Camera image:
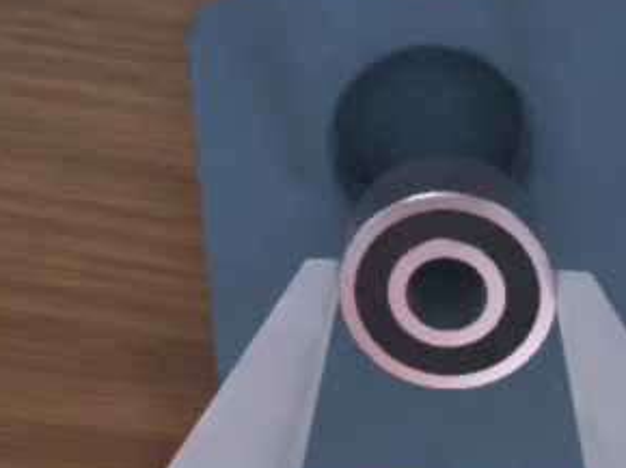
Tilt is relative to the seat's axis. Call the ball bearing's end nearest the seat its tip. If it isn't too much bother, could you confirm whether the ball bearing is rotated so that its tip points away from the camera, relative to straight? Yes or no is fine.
No
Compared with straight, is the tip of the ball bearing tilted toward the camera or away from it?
The tip is tilted 4.0° toward the camera.
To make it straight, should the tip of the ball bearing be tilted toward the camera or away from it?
The tip should be tilted 4.0° away from the camera.
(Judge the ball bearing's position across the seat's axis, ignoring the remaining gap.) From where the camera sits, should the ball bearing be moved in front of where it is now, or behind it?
in front
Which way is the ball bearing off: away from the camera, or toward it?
away
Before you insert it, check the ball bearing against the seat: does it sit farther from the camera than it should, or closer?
Farther
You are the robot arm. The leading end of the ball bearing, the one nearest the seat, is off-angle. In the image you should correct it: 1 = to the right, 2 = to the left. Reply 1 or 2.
2
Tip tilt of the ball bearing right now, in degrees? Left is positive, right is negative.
-3.2°
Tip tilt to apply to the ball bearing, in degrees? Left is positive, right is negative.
+3.2°
